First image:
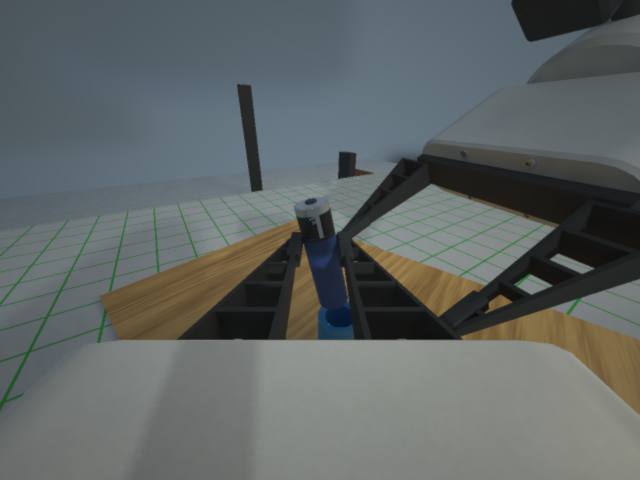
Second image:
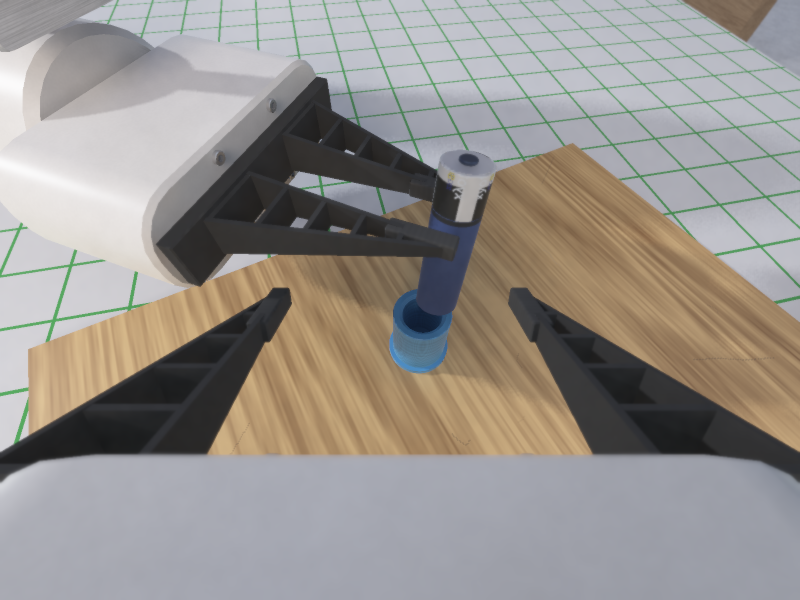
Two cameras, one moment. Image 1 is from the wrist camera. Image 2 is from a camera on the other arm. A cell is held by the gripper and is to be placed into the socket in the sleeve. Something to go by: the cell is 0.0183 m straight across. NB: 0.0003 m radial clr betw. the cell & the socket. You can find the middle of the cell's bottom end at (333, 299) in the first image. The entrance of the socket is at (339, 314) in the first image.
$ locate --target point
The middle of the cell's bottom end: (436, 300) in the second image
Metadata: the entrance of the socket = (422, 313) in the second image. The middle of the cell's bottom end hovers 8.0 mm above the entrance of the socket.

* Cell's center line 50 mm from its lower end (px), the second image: (458, 203)
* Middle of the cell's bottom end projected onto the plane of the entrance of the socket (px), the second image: (434, 309)
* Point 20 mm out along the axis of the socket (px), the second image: (425, 289)
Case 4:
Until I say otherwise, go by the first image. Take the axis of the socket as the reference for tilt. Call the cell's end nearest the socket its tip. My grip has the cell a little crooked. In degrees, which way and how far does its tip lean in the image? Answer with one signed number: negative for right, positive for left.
-11.7°
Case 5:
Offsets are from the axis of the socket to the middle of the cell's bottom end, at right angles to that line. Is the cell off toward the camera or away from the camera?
away from the camera
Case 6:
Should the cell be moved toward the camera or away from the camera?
toward the camera
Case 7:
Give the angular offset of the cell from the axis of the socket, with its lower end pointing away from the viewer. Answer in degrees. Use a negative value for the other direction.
1.3
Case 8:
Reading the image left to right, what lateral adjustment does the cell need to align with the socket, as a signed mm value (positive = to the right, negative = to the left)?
+4.2 mm
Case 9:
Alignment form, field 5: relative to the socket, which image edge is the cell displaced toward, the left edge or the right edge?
Left edge
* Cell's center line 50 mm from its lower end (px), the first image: (317, 228)
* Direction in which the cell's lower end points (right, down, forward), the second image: [-0.08, 0.68, 0.73]
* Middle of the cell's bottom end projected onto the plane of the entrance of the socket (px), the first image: (333, 308)
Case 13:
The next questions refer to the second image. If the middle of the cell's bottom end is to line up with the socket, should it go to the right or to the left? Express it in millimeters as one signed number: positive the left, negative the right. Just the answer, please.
5.1
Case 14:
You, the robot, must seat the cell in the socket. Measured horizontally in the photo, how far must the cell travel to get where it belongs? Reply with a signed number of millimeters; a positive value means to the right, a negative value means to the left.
-5.1 mm
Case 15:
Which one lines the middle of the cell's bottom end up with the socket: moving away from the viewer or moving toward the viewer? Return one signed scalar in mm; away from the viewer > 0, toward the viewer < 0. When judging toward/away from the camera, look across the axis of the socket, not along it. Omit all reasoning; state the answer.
-3.0
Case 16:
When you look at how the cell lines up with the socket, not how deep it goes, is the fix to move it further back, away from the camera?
No
